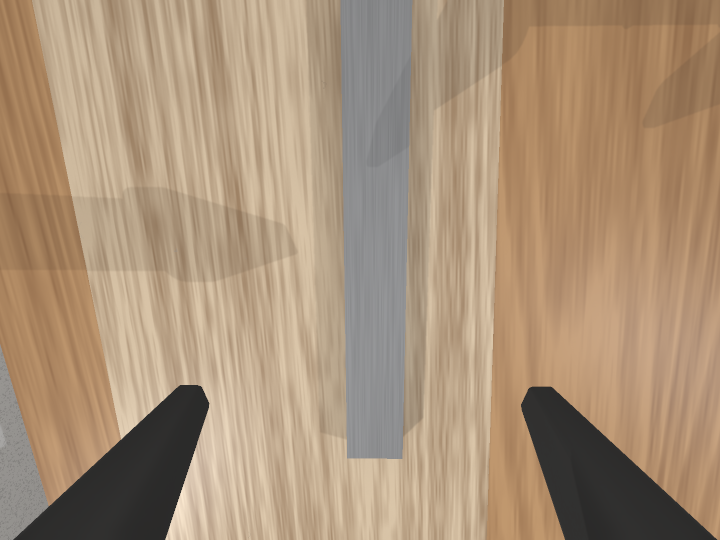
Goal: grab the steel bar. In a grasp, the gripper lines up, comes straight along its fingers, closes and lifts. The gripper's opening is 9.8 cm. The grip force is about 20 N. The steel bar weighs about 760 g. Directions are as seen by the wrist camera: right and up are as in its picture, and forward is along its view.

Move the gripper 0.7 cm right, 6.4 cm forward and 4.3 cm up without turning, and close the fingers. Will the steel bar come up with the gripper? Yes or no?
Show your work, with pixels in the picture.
Open fingertips: (278, 261) and (476, 261)
Their height above the table: 0.9 cm
Way in: clear.
The fingers overlap it by 0.9 cm from their tips.
Width at the pads: 3.0 cm
Once gripped, the pads press on it head-on.
Weight: about 760 g
Center of mass: (374, 253)
The pads can hold that.
Answer: Yes

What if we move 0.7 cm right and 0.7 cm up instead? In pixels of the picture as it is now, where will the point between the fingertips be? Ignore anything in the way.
(387, 372)
